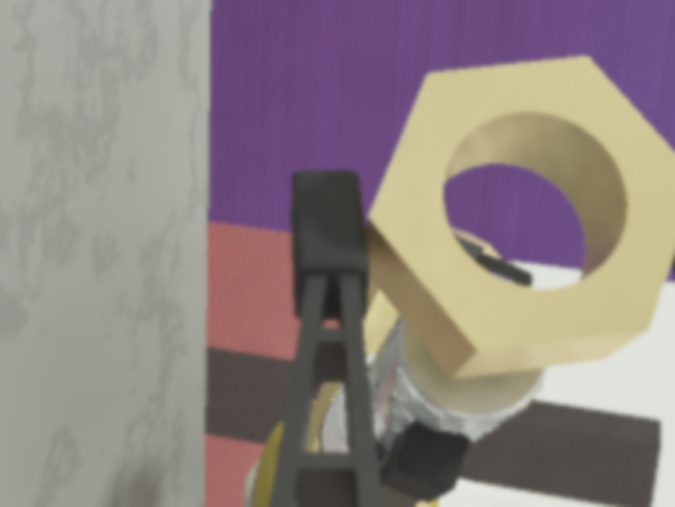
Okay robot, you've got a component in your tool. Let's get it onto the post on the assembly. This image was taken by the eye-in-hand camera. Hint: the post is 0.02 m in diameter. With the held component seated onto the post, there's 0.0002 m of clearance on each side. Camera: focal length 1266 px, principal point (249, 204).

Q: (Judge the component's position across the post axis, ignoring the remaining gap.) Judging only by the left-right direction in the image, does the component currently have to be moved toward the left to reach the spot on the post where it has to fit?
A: Yes

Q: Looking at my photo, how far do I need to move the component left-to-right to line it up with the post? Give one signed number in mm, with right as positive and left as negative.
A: -3 mm

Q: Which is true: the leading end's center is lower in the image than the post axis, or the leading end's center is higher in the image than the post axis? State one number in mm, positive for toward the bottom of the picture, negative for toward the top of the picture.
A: -11

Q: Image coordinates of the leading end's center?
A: (502, 241)

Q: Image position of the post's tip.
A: (474, 342)

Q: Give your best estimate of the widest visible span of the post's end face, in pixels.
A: 148 px

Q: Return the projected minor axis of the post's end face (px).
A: 138 px

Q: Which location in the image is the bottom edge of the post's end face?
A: (478, 415)

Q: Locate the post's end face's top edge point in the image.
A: (470, 272)

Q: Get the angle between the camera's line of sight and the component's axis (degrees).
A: 21 degrees

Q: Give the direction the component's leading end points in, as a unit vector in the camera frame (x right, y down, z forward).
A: [-0.02, 0.31, 0.95]

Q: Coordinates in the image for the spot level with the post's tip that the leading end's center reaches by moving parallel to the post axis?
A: (490, 256)

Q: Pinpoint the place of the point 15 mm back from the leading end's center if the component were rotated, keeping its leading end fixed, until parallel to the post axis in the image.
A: (530, 203)
